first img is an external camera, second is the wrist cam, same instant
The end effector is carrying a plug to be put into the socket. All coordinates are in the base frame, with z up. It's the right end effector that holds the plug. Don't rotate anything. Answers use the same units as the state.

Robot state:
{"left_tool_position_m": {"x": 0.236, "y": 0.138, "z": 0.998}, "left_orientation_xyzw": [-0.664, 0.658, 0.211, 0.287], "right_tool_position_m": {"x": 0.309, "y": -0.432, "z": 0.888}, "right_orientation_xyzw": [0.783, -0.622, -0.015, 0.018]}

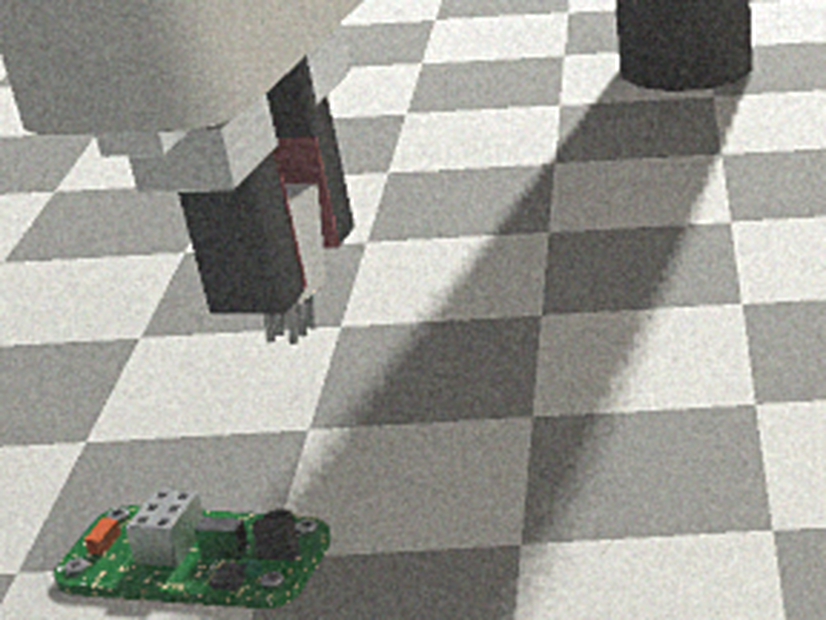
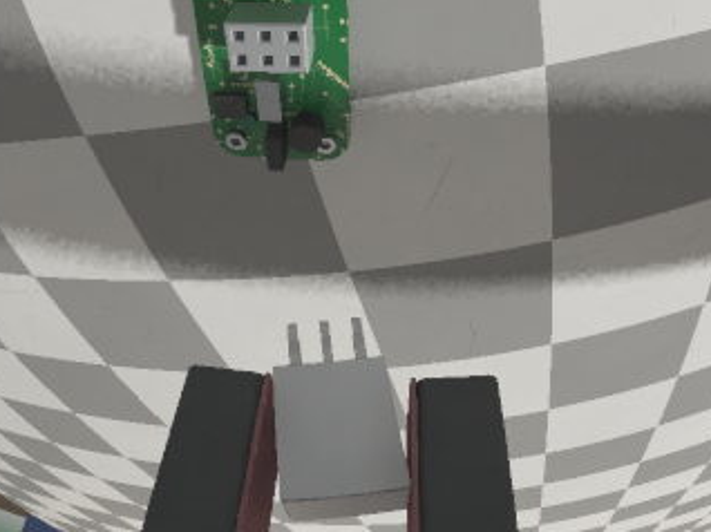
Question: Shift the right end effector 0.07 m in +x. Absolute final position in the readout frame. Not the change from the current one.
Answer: {"x": 0.379, "y": -0.432, "z": 0.888}
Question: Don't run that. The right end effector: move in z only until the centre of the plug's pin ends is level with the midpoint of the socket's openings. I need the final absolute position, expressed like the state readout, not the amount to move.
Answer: {"x": 0.309, "y": -0.432, "z": 0.850}
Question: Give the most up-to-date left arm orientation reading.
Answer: [-0.664, 0.658, 0.211, 0.287]
